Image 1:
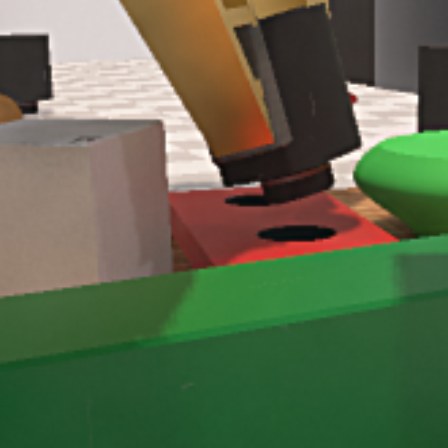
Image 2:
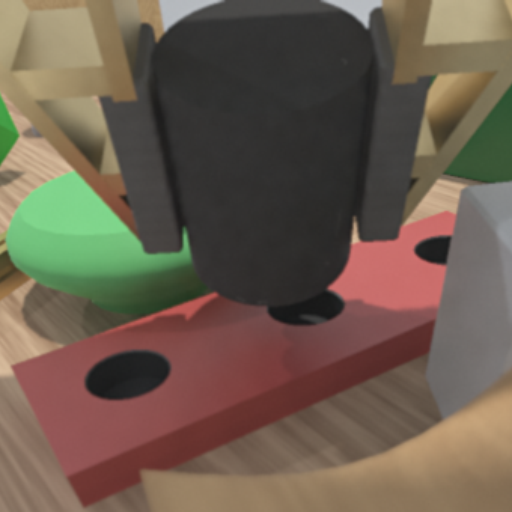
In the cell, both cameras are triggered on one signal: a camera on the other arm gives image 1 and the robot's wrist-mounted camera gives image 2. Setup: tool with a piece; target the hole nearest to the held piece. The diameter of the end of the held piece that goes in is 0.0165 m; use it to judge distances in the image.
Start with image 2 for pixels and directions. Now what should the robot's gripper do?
Tilt the piece's top 15° further from the camera, pivoting on its bottom. Move the piece 7.2 mm to the right and 1.2 mm further from the camera. Then push it straight in.
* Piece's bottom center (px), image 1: [301, 194]
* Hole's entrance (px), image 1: [297, 233]
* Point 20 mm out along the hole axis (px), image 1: [295, 142]
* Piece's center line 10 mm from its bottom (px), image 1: [289, 151]
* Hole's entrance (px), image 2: [305, 305]
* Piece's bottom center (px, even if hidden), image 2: [271, 276]
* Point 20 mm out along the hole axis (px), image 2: [303, 206]
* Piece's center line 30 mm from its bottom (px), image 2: [265, 116]
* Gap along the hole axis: 7.5 mm
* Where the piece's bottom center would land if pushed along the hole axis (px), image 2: [274, 310]
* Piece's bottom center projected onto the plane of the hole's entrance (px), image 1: [301, 226]
